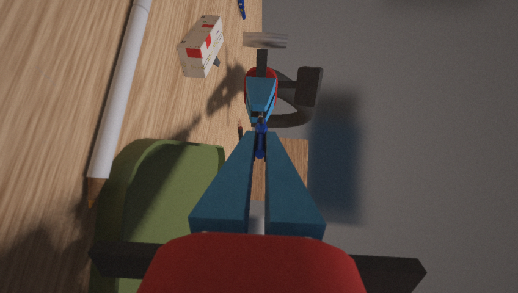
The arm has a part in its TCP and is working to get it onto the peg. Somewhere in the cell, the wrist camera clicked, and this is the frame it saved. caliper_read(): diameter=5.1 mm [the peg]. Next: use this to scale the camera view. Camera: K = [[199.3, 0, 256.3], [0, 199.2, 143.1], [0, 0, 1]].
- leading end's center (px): (261,121)
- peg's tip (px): (260,117)
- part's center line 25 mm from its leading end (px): (260,131)
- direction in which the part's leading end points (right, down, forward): [0.04, -0.49, 0.87]
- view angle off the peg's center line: 22 degrees
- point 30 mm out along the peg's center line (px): (259,129)
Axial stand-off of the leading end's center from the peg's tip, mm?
Can't tell exactly at this size: probably 0 to 18 mm. A closer look would settle it.
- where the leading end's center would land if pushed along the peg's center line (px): (261,117)
